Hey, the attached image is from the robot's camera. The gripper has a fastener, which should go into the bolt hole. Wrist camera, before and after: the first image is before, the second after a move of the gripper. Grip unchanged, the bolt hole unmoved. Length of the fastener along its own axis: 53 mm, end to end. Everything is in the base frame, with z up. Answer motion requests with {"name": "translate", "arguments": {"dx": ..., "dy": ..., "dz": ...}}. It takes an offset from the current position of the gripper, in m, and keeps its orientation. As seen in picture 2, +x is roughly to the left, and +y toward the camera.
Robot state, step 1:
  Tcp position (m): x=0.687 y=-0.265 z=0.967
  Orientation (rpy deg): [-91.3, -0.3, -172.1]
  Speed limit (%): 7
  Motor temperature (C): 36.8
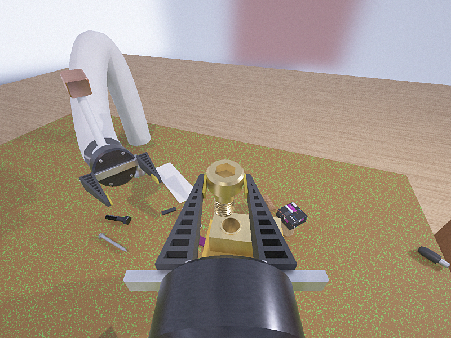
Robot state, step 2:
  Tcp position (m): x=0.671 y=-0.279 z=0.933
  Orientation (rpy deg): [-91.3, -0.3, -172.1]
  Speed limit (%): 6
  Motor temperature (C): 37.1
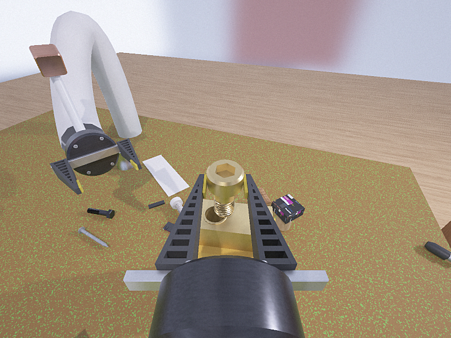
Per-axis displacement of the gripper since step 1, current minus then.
x=-0.016 y=-0.014 z=-0.034
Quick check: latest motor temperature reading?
37.1 C
